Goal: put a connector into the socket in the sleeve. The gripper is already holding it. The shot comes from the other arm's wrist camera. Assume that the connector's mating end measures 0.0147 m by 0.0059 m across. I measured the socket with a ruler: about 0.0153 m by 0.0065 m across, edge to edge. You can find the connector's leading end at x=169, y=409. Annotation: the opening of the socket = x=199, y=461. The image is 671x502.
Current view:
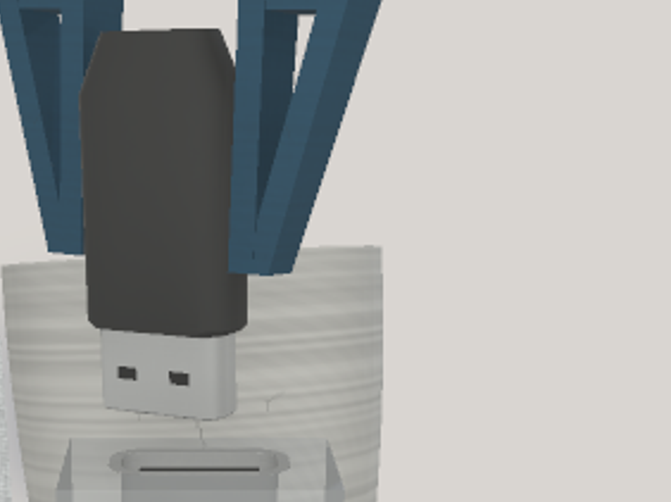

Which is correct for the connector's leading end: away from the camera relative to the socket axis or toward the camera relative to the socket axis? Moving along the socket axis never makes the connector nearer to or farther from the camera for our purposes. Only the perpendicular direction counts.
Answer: Away
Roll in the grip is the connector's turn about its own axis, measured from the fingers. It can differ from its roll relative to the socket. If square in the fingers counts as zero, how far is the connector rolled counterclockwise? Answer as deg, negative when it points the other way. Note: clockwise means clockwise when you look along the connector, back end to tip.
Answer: 0
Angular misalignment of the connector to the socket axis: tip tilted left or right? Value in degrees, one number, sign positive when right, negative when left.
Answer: 1
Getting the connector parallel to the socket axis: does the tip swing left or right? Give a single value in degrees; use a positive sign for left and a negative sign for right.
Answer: 1
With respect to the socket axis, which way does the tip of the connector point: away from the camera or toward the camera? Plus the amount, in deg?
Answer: Toward, 1°
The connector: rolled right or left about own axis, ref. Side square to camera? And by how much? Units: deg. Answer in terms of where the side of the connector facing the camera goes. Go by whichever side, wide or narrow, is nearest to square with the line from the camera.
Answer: Left, 33°
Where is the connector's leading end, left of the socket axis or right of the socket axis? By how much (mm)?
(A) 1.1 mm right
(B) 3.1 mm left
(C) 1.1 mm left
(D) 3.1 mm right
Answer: B
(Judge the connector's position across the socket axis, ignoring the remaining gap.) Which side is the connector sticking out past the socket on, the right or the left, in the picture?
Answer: left
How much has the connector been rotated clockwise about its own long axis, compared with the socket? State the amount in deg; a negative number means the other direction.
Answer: 32
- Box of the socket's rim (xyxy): [121, 452, 278, 471]
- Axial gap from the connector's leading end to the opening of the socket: 1.9 mm
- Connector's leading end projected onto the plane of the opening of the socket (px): x=169, y=426
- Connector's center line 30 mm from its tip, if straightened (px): x=167, y=117
